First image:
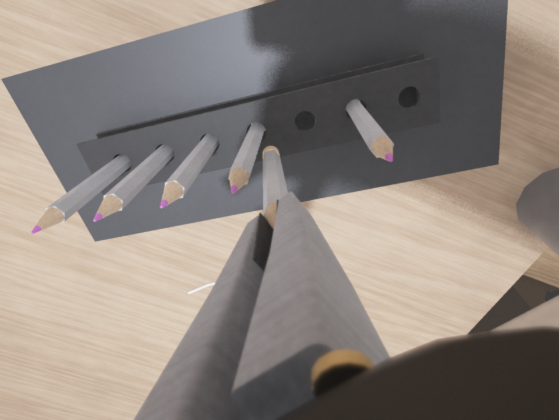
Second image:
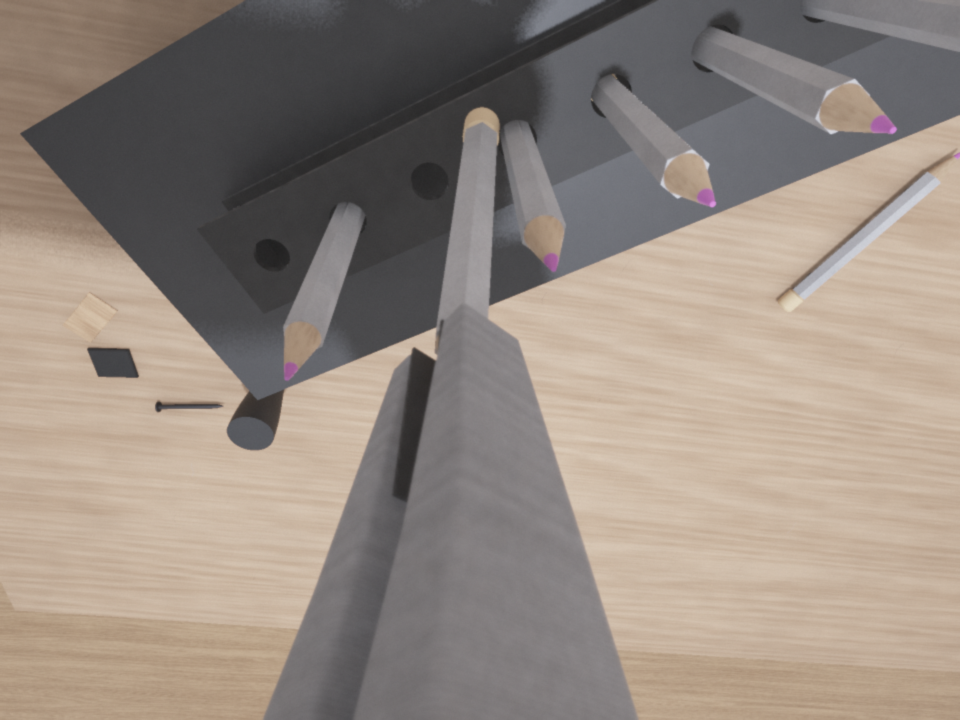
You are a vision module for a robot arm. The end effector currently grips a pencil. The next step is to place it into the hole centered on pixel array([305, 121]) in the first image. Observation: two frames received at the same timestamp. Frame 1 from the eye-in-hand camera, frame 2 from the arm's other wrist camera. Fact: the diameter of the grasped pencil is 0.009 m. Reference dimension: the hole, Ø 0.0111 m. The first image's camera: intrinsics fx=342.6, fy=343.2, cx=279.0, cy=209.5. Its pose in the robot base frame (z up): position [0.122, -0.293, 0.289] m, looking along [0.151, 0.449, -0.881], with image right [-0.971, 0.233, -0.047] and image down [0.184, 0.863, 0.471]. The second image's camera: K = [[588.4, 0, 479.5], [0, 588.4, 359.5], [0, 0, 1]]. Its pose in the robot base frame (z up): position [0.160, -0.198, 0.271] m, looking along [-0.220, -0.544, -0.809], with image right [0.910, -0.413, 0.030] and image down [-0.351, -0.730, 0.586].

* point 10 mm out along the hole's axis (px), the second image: (428, 194)
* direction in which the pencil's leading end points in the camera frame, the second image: [0.04, -0.69, 0.73]

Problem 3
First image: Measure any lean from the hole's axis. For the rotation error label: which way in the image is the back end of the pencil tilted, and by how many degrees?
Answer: Right, 5°

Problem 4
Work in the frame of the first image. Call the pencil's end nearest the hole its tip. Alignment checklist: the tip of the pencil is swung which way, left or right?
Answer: left

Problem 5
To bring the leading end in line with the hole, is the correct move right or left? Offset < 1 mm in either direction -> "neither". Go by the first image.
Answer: right
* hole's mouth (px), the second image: (429, 181)
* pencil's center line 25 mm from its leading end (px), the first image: (272, 165)
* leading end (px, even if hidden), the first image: (270, 153)
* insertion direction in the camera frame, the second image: [-0.03, -0.59, 0.81]

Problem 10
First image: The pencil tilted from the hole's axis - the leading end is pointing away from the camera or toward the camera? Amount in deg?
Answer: 7 deg away

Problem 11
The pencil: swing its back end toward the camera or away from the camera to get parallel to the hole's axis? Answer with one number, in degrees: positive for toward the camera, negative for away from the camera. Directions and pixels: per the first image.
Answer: -7
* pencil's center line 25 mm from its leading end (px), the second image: (477, 167)

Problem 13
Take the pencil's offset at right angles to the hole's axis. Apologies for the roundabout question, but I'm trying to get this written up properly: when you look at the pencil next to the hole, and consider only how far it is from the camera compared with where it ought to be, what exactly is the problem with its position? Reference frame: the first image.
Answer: It's too far from the camera

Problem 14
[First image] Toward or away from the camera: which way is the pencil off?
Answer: Away from the camera
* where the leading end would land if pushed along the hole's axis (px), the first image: (272, 148)
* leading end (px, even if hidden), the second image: (482, 123)
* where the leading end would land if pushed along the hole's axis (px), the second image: (481, 114)
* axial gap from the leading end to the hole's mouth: 9.7 mm
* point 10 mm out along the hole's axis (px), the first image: (305, 126)

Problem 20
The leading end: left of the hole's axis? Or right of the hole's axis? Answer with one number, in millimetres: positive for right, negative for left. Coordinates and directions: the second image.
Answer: 14.1

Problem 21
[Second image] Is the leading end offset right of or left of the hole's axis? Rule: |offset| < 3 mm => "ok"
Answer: right
